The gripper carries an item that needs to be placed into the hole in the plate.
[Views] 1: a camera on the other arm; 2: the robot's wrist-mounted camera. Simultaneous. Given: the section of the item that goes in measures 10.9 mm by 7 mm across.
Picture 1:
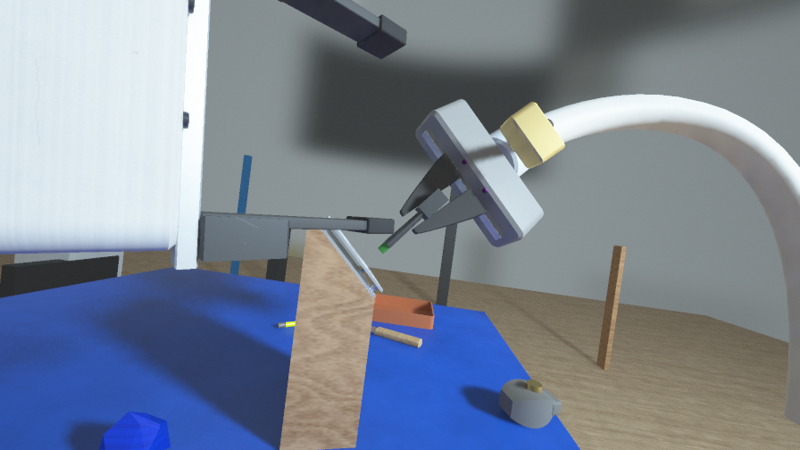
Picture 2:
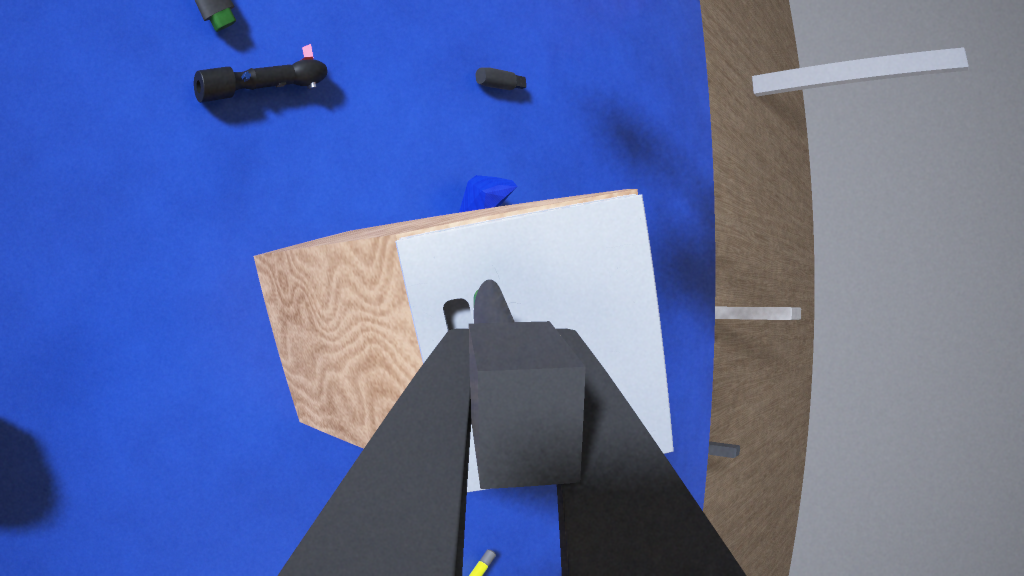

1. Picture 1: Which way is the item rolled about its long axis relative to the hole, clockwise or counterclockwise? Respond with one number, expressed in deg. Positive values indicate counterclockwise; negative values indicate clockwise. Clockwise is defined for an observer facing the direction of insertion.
-10.7

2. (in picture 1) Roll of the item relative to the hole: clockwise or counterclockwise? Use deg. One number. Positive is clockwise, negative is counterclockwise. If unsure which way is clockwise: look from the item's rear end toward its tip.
10.7

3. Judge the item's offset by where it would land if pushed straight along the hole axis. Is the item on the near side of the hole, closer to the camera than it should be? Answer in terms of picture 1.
Yes

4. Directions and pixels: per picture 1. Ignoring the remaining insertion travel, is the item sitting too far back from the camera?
No.

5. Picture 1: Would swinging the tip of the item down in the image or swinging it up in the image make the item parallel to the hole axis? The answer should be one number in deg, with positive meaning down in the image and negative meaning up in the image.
-5.0

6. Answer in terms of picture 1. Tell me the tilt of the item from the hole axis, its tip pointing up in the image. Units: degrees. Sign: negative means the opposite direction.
-5.0

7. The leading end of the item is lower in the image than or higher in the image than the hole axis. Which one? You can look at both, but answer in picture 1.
Higher
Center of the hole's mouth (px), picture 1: [369, 271]
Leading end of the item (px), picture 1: [380, 251]
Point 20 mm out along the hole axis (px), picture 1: [388, 257]
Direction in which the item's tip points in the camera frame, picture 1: [-0.74, 0.66, -0.15]
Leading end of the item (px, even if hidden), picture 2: [487, 309]
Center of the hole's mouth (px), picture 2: [458, 318]
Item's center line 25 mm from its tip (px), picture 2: [496, 334]
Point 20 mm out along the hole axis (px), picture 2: [453, 337]
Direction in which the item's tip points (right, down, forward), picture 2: [-0.12, -0.18, 0.98]
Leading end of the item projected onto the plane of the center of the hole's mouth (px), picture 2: [487, 295]
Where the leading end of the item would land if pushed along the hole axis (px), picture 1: [363, 263]

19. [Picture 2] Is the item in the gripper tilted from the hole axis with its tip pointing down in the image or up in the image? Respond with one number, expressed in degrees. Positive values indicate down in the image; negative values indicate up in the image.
0.5

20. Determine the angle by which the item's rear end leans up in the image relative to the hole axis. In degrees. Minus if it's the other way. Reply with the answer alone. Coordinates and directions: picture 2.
0.5
